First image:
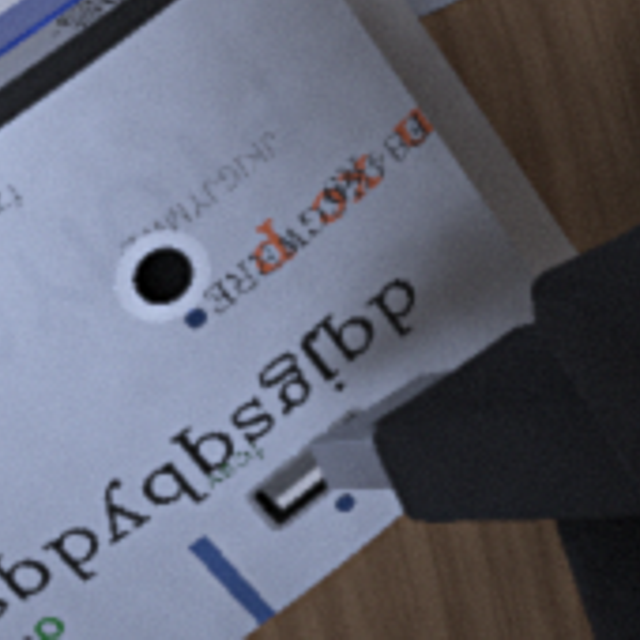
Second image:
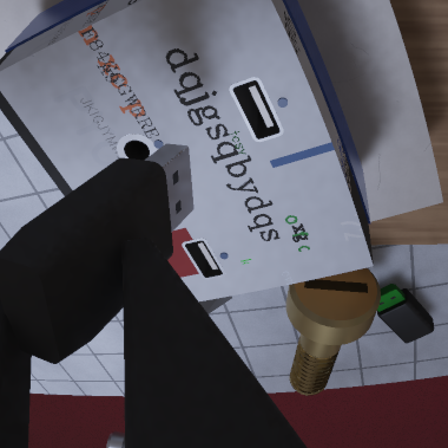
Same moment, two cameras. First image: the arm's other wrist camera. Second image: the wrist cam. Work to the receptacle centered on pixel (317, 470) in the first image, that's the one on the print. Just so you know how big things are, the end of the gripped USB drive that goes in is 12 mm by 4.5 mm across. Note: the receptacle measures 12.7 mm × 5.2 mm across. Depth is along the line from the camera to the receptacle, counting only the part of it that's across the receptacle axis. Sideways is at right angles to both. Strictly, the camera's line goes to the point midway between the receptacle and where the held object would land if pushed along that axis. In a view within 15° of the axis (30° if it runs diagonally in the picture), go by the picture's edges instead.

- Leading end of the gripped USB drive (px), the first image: [375, 431]
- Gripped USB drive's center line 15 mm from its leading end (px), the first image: [496, 419]
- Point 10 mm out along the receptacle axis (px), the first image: [364, 505]
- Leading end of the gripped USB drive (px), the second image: [180, 176]
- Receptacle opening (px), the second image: [257, 110]
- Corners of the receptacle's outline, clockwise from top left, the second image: [231, 88], [256, 79], [281, 132], [257, 139]
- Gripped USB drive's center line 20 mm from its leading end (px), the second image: [118, 232]
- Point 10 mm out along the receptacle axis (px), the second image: [255, 139]
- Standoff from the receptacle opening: 19.3 mm
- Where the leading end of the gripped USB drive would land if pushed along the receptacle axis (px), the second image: [195, 116]
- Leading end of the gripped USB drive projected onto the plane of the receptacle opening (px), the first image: [280, 370]
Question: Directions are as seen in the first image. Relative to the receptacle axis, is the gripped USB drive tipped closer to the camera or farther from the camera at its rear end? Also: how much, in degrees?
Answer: 7° closer
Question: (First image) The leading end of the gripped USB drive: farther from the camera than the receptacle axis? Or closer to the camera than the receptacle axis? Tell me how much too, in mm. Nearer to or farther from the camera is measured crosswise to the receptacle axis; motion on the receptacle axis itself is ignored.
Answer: 11.1 mm closer
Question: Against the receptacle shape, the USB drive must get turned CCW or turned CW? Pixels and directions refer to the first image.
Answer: CCW
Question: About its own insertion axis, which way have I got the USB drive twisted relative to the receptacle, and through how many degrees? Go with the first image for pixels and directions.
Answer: Clockwise, through 18 degrees.
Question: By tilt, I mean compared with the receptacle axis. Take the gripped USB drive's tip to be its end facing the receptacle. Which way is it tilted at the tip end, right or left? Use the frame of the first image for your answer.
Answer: left
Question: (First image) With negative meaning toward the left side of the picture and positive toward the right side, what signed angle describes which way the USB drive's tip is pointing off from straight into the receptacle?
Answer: -20°
